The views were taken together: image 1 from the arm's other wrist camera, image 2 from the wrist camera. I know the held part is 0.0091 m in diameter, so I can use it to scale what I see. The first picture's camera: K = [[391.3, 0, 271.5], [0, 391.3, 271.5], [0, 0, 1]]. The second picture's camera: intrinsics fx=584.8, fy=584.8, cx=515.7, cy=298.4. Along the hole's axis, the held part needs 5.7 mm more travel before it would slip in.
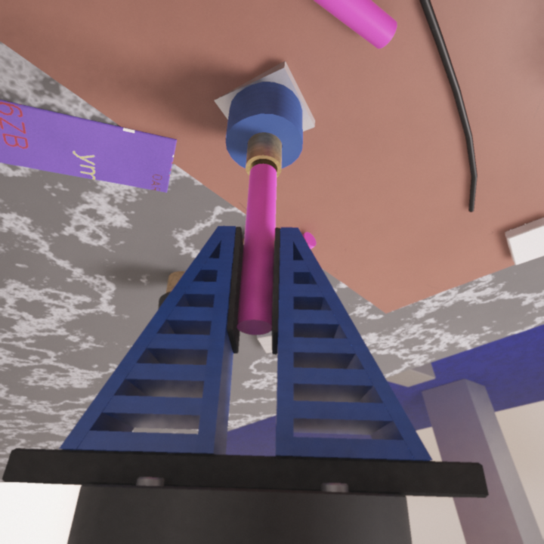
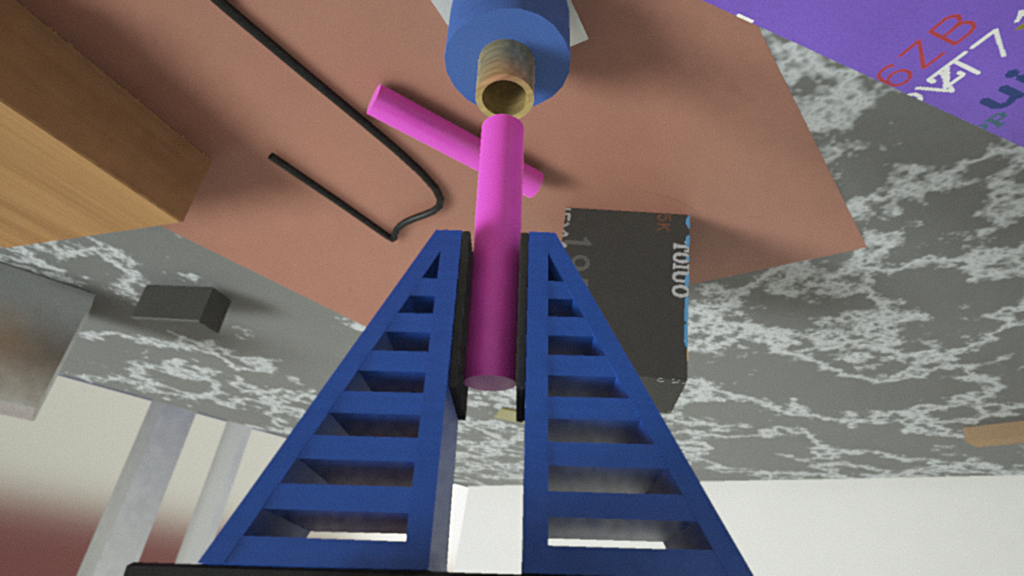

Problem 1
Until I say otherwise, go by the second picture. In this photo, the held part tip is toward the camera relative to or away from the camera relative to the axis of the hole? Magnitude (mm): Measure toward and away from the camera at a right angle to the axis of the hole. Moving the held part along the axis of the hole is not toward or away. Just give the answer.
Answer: 3 mm away
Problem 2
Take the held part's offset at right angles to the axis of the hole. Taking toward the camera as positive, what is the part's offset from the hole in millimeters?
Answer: -3 mm
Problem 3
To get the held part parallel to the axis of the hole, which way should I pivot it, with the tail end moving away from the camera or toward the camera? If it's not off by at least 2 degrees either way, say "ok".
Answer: toward
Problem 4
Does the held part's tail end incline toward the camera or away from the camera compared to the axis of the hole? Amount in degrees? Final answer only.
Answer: 4 degrees away
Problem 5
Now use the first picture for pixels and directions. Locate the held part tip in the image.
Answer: (263, 174)
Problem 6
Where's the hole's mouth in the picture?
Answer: (263, 168)
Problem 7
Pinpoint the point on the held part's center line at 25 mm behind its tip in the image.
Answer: (259, 232)
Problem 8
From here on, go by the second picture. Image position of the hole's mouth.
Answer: (504, 98)
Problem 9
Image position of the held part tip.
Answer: (503, 129)
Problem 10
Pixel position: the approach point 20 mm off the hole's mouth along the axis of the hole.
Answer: (500, 169)
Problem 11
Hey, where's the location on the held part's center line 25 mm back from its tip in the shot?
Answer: (498, 228)
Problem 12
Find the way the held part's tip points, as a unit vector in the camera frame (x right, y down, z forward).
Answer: [0.03, -0.90, 0.43]
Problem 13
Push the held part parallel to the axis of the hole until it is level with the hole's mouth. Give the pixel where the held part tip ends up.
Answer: (504, 110)
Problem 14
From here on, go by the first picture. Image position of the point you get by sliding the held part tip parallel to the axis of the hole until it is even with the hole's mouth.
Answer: (263, 162)
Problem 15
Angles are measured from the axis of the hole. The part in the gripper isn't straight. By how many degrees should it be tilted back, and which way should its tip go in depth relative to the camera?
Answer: 4°, tip toward the camera
